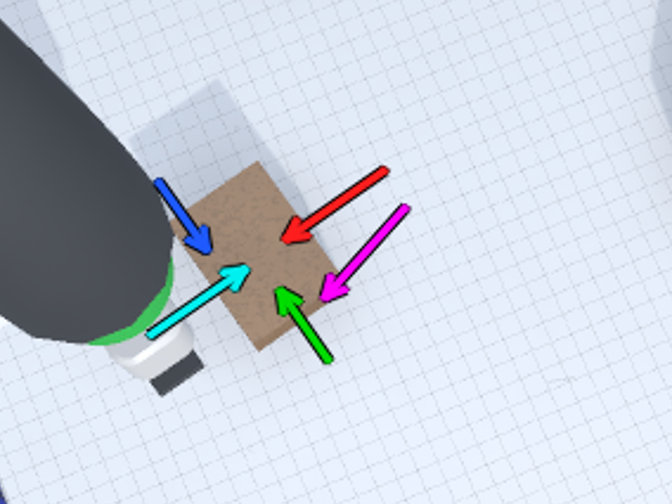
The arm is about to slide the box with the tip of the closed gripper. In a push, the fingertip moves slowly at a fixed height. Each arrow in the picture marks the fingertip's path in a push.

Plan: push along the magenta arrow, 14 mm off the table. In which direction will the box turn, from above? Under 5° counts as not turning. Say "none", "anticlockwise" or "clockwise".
clockwise
